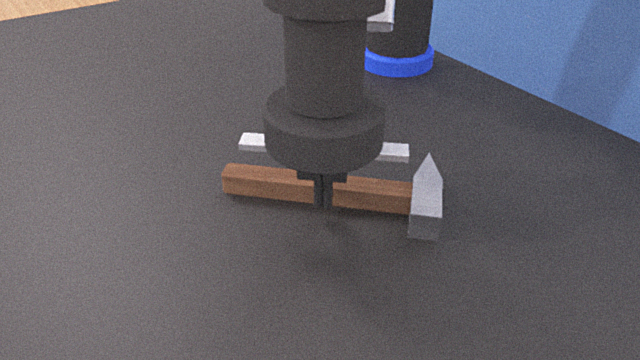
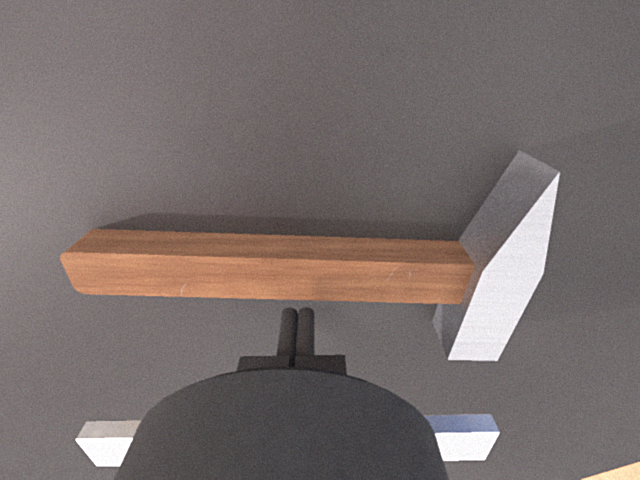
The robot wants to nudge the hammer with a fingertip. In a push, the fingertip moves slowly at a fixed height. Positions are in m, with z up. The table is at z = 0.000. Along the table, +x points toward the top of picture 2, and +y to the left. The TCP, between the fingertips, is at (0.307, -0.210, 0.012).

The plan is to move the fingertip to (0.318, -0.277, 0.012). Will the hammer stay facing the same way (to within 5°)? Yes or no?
Yes

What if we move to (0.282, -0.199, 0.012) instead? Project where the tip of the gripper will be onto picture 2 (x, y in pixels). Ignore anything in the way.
(276, 354)
